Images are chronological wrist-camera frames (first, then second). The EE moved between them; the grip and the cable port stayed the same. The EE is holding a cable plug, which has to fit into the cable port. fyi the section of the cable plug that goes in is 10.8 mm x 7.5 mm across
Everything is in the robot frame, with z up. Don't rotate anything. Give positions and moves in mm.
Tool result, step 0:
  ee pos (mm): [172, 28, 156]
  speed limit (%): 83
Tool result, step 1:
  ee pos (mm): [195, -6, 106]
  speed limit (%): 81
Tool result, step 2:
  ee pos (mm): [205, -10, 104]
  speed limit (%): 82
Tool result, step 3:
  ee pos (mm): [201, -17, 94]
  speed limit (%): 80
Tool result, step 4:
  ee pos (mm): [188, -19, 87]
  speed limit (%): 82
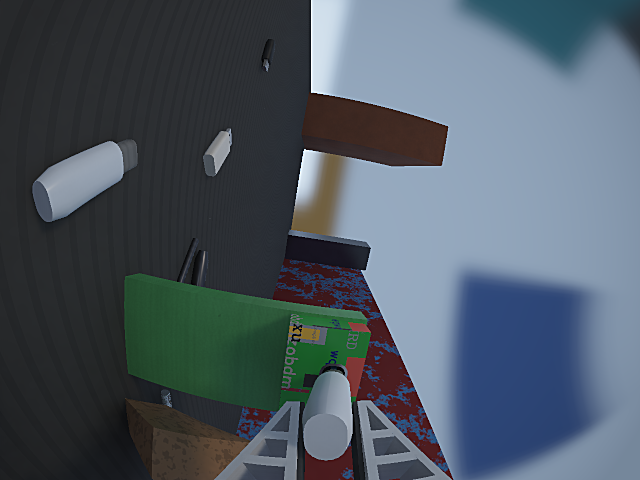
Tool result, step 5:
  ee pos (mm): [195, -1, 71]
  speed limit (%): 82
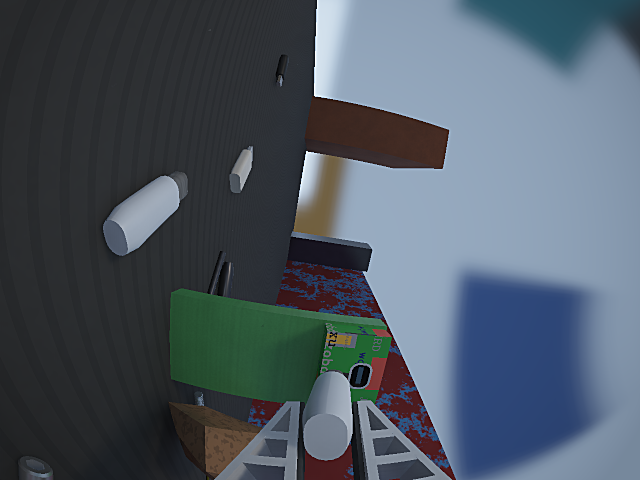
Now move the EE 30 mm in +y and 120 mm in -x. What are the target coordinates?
[75, 29, 71]
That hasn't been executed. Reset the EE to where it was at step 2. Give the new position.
[205, -10, 104]
